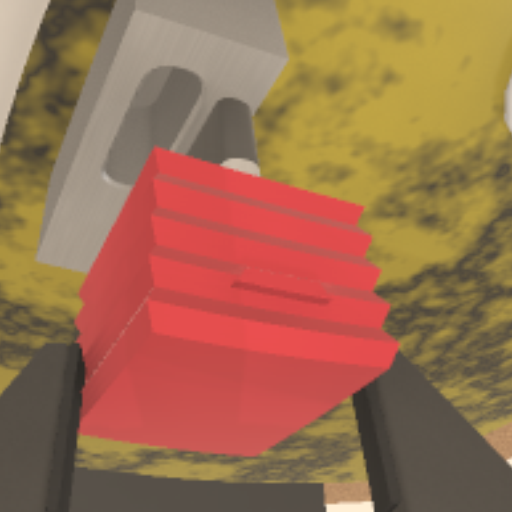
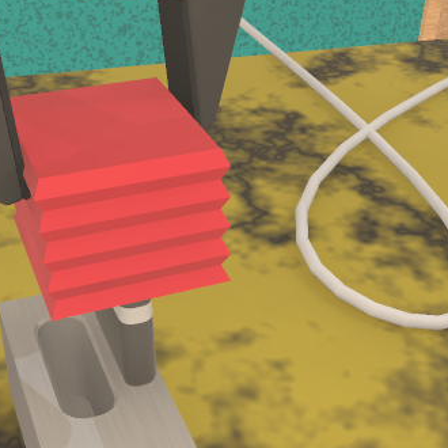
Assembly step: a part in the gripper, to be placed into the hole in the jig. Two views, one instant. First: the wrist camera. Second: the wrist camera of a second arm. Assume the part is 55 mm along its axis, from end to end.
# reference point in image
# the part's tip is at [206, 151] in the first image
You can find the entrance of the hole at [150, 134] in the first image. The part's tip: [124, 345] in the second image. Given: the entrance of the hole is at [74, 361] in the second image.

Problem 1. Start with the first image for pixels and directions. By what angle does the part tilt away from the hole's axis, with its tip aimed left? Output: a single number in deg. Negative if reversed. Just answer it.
-0.5

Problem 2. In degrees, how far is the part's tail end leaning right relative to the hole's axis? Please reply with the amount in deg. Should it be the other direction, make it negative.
-0.5

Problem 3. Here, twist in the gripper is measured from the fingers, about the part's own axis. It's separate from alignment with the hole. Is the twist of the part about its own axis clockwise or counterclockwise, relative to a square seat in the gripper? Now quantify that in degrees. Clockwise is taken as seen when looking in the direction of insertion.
22.3° clockwise

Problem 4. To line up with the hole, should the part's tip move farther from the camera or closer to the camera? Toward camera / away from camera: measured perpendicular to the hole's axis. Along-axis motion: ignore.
closer

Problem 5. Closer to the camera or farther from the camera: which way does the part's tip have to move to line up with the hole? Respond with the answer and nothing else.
closer

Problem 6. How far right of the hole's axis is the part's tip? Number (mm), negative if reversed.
11.2

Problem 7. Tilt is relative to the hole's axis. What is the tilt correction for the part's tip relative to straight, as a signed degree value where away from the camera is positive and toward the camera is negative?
-3.1°

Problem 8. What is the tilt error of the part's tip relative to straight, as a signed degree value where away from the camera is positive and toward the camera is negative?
+3.1°
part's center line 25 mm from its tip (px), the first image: [210, 250]
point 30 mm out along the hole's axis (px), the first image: [144, 262]
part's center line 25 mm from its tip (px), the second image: [116, 252]
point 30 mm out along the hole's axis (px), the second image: [65, 250]
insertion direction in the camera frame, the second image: [-0.05, 0.81, 0.58]
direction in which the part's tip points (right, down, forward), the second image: [-0.01, 0.83, 0.55]
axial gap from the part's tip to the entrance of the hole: 0.9 mm
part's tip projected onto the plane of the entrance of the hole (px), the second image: [124, 348]
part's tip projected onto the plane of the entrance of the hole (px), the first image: [206, 148]
